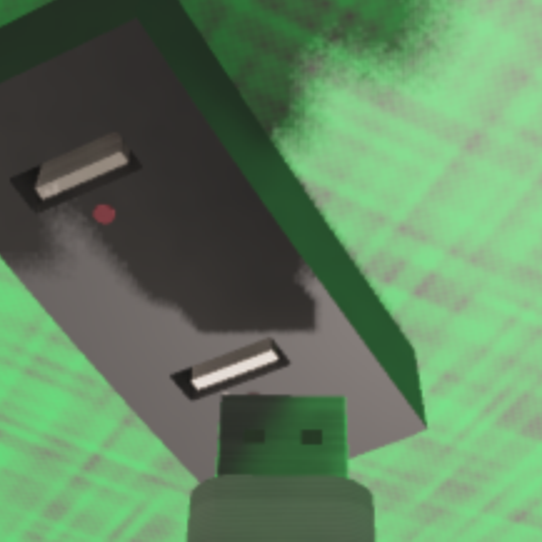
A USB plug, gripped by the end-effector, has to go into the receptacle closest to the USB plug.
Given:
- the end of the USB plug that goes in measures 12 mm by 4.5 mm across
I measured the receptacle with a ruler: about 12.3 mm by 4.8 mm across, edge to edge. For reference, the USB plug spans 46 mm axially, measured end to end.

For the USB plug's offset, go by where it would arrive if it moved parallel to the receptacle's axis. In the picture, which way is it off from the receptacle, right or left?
right

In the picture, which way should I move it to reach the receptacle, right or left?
left

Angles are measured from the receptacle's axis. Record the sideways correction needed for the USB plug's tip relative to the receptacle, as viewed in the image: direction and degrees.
Left, 2°

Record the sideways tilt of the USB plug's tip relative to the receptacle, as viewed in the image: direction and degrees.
Right, 2°

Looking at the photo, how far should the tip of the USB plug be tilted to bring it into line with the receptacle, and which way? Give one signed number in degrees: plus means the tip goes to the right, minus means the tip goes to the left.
-2°

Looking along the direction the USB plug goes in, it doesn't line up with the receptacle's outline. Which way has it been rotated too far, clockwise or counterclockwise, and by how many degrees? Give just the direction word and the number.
clockwise 29

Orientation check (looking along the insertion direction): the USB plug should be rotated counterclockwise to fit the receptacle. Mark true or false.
True

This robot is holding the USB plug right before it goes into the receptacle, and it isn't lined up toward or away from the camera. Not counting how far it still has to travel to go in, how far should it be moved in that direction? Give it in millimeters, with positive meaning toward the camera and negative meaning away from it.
-3.3 mm

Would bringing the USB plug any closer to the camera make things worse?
Yes
